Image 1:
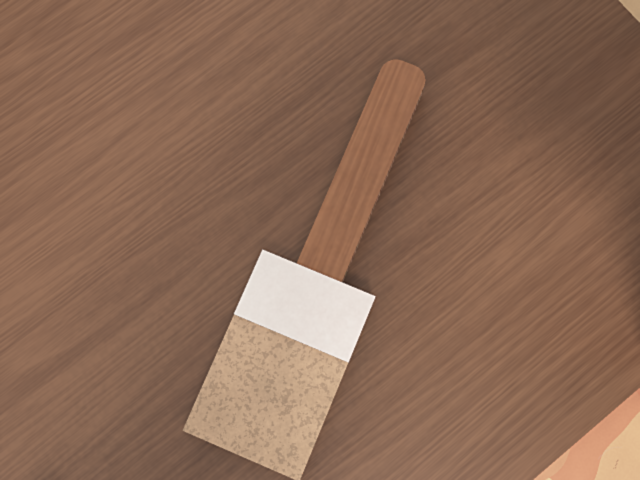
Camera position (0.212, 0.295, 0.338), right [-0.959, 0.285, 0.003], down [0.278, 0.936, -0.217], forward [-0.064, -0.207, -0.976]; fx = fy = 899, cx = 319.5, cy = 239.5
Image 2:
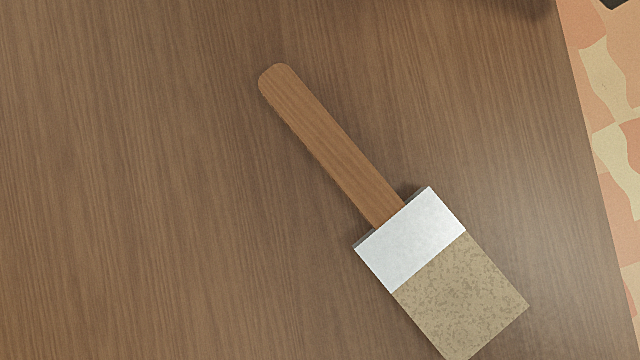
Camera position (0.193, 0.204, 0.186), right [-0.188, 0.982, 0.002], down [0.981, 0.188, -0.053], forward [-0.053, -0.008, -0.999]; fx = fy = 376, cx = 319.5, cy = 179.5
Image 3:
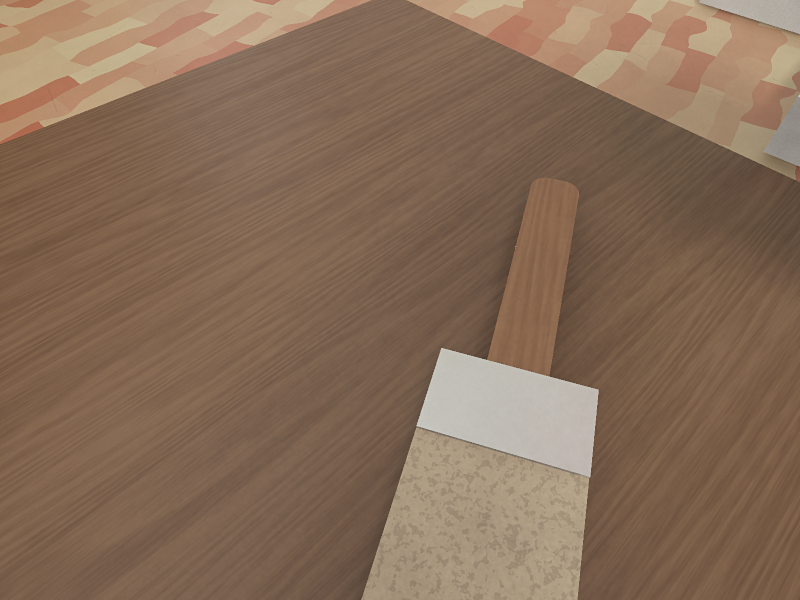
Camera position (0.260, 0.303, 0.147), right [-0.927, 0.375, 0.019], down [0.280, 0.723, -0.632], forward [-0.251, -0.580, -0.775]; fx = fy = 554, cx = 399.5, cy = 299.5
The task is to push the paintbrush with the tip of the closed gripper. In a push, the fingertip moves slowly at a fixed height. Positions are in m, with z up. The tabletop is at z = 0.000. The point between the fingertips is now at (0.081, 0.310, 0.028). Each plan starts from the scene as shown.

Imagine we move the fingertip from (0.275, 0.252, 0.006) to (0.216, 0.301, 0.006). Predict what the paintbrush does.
It slides, and turns counterclockwise by about 30° (seen from above).

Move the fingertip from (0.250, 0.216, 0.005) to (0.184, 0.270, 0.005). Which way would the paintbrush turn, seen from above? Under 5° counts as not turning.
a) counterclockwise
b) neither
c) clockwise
a

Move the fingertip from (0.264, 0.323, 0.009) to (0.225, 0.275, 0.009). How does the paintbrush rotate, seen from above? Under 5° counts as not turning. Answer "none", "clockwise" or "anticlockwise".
none

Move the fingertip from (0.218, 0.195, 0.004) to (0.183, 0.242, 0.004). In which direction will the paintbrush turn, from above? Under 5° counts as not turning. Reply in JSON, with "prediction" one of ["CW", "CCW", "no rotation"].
{"prediction": "CW"}

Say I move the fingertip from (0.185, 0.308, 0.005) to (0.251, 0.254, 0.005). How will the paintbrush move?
It slides, and turns clockwise by about 40° (seen from above).
